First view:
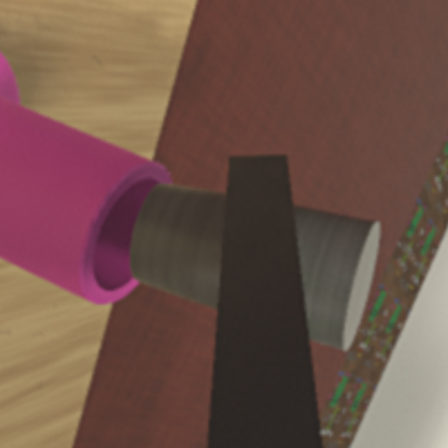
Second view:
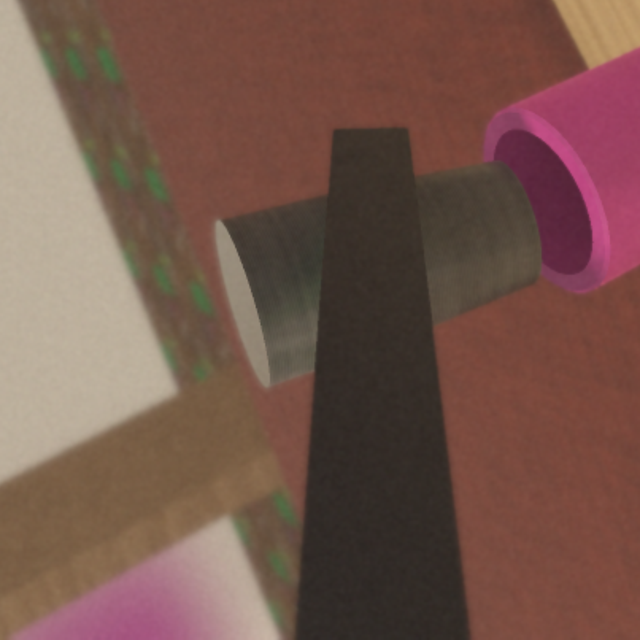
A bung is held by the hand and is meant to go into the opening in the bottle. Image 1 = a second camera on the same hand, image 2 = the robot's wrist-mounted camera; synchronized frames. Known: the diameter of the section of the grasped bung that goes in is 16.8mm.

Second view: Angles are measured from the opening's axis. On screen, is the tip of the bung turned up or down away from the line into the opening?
down
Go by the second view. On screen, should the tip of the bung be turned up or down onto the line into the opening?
up
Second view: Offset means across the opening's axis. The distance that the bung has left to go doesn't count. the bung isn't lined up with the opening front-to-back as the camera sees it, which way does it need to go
forward, toward the camera
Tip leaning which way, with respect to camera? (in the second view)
Toward the camera.
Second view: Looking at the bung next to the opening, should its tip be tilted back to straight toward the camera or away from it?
Its tip should be tilted back away from the camera.
